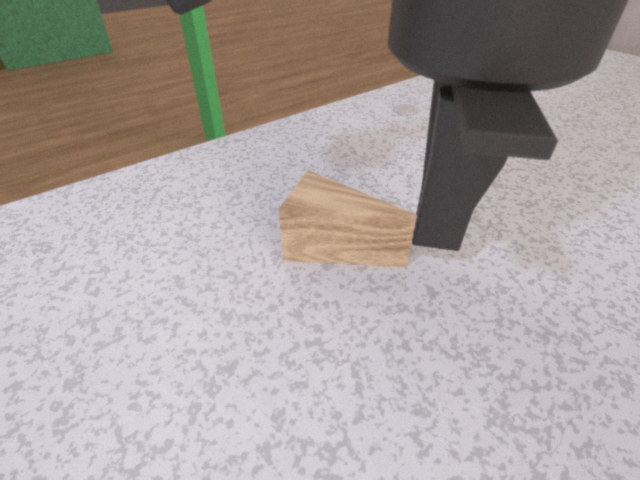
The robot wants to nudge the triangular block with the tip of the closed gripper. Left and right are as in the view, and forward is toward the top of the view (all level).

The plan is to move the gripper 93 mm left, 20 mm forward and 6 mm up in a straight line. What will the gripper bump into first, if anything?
The triangular block
